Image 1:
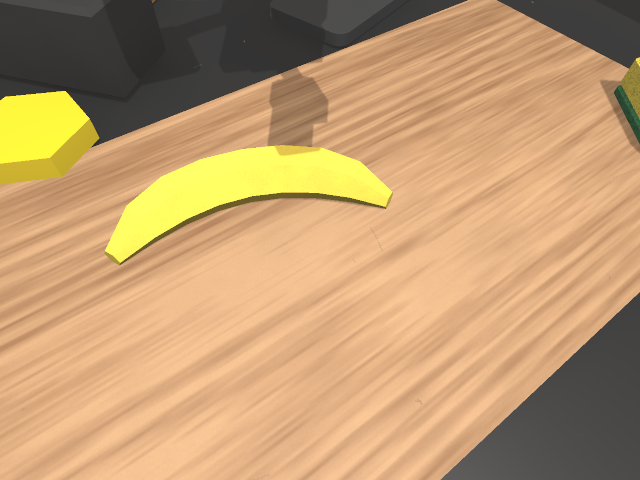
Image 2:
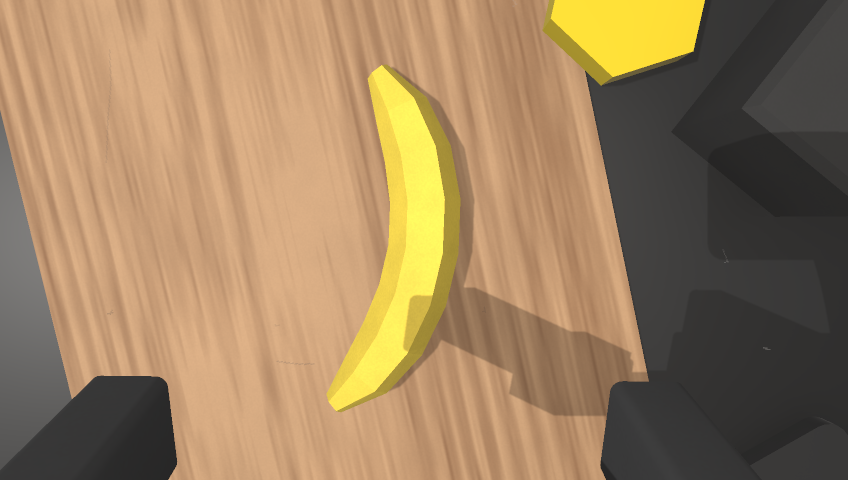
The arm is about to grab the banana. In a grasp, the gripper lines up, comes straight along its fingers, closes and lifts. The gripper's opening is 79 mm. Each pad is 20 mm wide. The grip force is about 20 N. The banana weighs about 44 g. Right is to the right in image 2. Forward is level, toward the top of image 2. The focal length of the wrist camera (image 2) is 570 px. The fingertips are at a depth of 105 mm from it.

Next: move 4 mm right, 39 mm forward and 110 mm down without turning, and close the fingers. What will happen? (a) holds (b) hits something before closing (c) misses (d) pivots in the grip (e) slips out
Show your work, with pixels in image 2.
Open fingertips: (306, 214) and (517, 218)
Their height above the table: 10 mm
Way in: clear.
The fingers overlap it by 16 mm from their tips.
Width at the pads: 26 mm
Once gripped, the pads press on it head-on.
Weight: about 44 g
Center of mass: (407, 246)
The pads can hold that.
Answer: a
